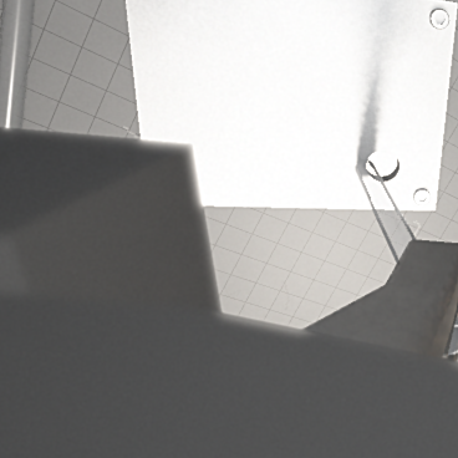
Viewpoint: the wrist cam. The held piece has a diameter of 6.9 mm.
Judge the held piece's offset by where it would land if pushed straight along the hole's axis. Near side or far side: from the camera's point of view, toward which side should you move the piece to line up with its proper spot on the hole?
Far side
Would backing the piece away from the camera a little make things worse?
No
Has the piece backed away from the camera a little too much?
No
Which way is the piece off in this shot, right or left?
It's off to the left.
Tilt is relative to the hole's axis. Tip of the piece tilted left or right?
Left
